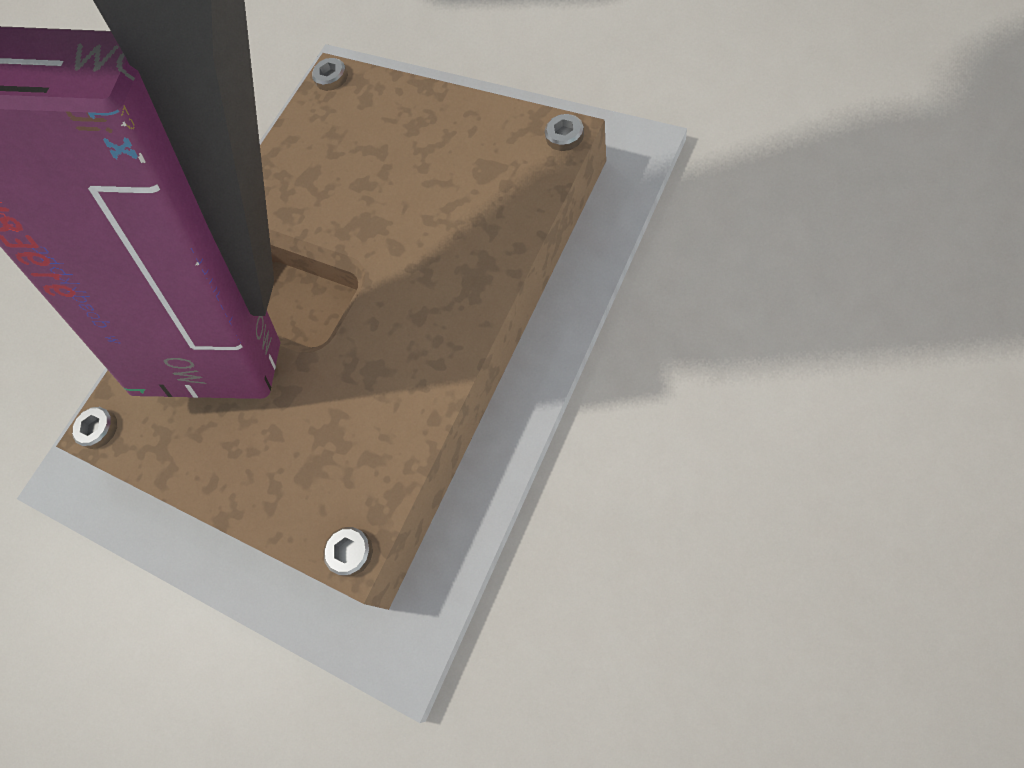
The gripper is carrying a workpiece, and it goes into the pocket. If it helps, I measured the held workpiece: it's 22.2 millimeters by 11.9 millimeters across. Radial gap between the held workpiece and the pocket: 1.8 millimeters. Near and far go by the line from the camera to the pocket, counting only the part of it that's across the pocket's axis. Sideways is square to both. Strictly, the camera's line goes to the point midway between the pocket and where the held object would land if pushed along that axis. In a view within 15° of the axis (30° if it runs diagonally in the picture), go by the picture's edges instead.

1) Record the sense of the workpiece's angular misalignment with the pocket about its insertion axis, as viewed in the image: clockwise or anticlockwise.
anticlockwise

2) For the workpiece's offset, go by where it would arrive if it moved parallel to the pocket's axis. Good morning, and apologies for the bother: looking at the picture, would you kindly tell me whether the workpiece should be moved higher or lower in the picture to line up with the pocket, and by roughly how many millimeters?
Higher, by 18.0 mm

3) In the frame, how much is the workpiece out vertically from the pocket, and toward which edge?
18.0 mm, toward the bottom edge

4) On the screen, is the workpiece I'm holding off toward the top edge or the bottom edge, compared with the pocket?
bottom

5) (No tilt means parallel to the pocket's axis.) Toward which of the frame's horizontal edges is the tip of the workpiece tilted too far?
Toward the bottom edge

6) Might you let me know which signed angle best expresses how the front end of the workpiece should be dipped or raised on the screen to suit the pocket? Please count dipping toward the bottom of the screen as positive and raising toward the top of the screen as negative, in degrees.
-13.9°

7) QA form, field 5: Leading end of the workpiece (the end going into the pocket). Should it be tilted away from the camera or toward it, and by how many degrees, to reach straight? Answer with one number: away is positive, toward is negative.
-3.3°

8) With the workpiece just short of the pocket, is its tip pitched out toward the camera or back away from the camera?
Back away from the camera
